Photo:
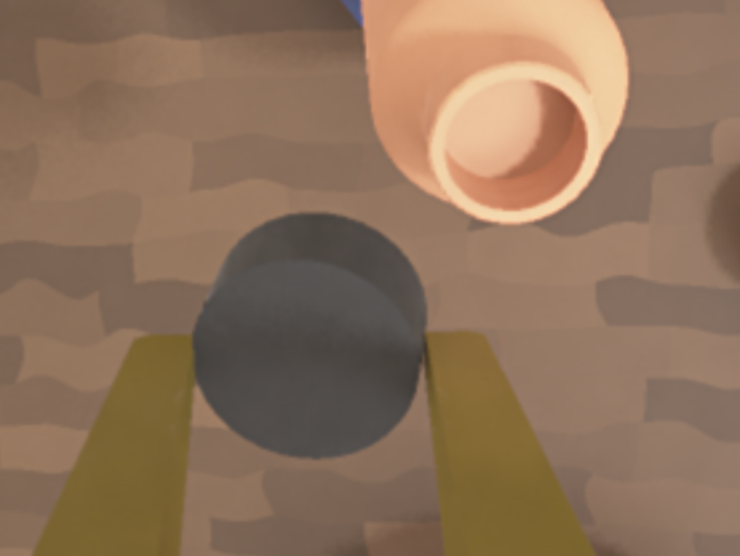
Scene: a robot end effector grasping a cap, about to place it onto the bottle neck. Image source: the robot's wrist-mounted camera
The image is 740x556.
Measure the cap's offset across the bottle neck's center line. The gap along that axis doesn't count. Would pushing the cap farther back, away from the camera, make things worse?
Yes

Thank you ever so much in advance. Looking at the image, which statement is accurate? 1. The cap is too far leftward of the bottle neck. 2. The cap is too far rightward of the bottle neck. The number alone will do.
1

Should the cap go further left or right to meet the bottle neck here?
right

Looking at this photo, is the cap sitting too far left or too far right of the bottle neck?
It's sitting too far left.

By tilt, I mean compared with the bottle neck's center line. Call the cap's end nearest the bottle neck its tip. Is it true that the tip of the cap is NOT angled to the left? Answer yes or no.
yes

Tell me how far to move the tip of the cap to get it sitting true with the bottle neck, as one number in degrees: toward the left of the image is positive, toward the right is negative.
7.7°

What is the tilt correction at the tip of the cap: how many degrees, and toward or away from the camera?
3.6° toward the camera
